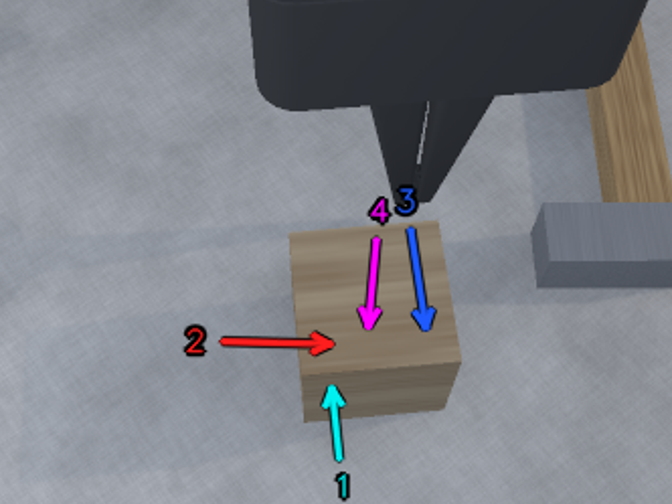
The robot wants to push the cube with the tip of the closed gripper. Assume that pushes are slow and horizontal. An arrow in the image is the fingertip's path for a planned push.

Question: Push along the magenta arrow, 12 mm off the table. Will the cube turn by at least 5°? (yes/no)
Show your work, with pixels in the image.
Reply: The push goes from (376, 240) to (368, 325).
In the image, it goes mostly down.
The center of mass is at (369, 324). Projected to the push's height, it's at (367, 341).
The push's line passes through the center of mass.
Pushing down, through the center of mass, slides it with almost no turn.
Answer: no
